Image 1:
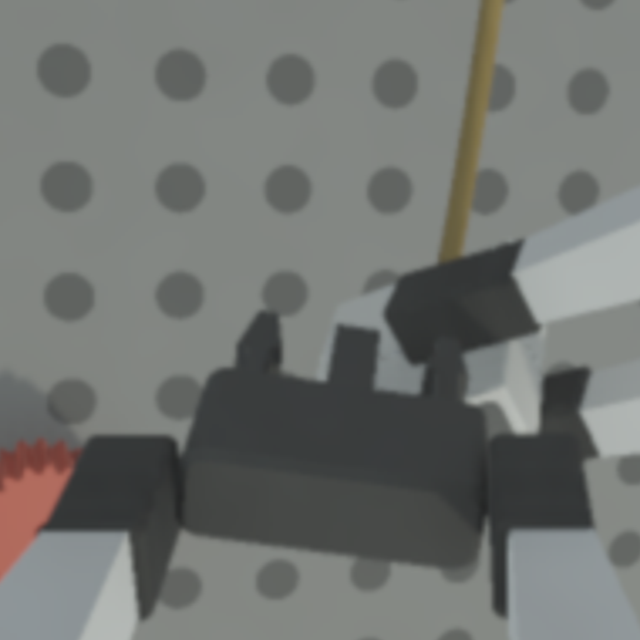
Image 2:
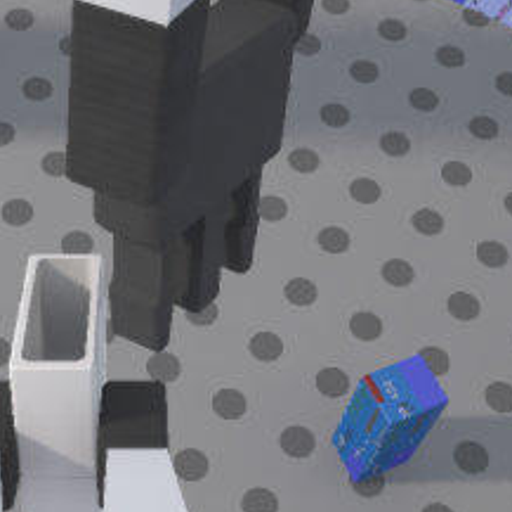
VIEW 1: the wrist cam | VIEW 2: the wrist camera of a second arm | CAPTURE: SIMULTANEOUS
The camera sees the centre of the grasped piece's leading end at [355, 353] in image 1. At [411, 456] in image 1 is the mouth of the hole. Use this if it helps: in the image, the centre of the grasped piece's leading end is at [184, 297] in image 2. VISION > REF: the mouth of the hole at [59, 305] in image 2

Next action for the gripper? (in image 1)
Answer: Swing the grasped piece's tail end 3.5° to the left and 5.0° further from the camera, pivoting on its leading end. Turn it 33.8° anticlockwise, as seen from its tail end. Shift the grasped piece 9.6 mm to the right and 14.3 mm further from the camera. Then slide it straight in.

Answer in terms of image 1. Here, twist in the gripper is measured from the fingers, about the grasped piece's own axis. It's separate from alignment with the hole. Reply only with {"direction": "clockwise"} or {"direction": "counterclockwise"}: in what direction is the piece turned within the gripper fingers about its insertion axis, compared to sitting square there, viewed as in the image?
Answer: {"direction": "clockwise"}
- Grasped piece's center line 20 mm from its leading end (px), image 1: [342, 436]
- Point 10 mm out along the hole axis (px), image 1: [402, 503]
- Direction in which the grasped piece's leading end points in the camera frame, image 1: [-0.02, -0.52, 0.86]
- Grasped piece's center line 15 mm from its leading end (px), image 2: [190, 201]
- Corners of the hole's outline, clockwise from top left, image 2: [37, 257], [93, 257], [85, 361], [19, 361]
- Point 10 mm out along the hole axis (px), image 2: [55, 240]
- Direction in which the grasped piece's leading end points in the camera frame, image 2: [-0.03, 0.73, 0.68]
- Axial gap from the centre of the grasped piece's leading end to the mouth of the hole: 1.9 mm
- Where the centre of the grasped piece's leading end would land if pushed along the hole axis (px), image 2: [184, 309]
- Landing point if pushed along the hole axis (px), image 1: [357, 345]

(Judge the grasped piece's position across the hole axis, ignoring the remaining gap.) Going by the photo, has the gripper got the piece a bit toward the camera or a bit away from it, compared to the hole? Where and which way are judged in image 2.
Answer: A bit toward the camera, 1.6 mm.

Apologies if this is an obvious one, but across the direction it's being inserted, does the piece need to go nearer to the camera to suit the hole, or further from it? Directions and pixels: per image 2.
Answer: further
